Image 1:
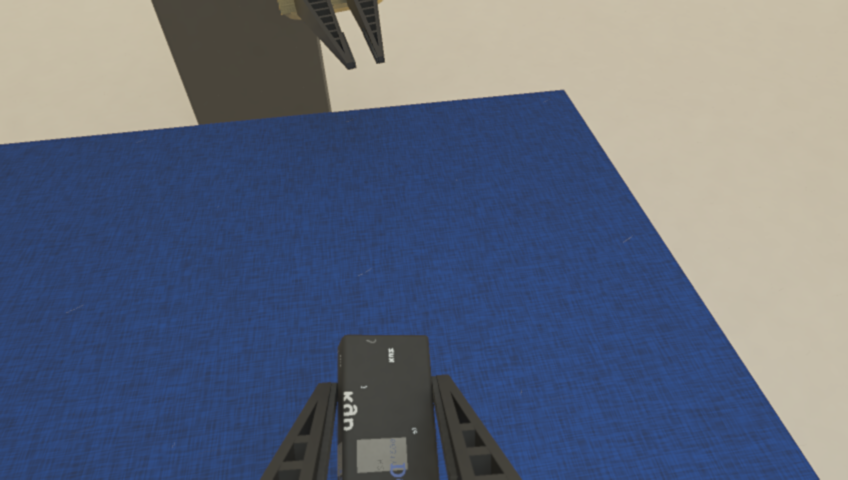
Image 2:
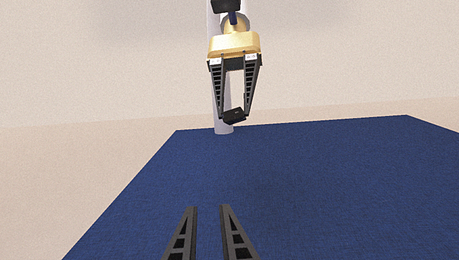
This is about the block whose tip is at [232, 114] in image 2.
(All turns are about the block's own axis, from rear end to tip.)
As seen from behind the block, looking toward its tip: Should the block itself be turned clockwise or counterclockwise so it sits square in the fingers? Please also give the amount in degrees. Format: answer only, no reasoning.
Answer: counterclockwise, 12°
